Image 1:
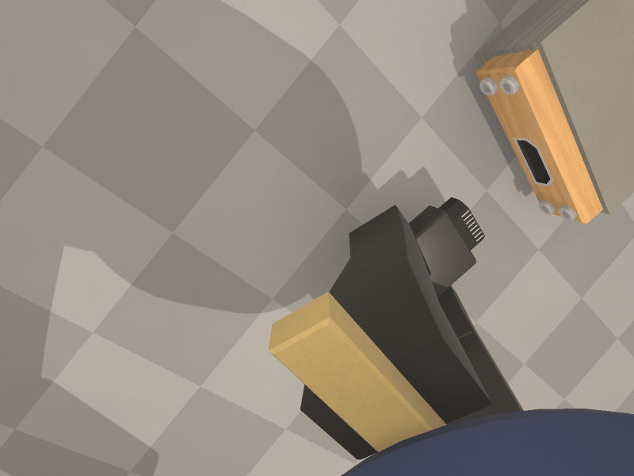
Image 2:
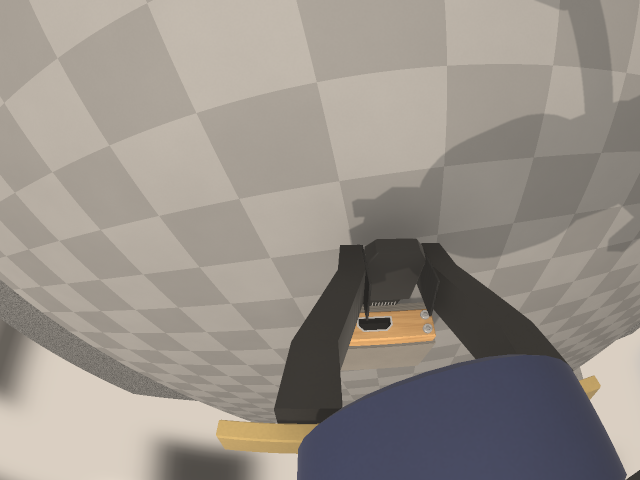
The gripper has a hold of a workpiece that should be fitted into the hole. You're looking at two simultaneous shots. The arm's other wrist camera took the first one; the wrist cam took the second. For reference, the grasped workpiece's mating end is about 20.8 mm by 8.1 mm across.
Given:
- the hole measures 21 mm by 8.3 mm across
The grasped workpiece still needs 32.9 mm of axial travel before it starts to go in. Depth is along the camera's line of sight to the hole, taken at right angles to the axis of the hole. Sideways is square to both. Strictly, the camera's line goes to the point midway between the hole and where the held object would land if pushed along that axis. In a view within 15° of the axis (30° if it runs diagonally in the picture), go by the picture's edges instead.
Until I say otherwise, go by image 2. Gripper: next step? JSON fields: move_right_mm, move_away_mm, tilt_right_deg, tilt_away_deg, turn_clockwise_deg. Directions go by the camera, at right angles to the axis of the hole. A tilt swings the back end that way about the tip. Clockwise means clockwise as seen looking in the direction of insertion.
{"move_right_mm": 0.1, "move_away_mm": 0.0, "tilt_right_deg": 0, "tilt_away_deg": 0, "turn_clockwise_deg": 0}
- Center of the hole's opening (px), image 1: [534, 162]
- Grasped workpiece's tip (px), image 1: [470, 219]
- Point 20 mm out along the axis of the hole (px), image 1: [495, 197]
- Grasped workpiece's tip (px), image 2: [382, 299]
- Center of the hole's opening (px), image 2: [374, 324]
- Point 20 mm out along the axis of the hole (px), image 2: [379, 309]
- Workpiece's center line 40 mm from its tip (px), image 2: [394, 256]
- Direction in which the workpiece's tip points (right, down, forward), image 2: [0.01, 0.64, 0.77]
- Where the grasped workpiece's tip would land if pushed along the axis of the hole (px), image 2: [374, 324]
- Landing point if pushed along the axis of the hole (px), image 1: [535, 162]
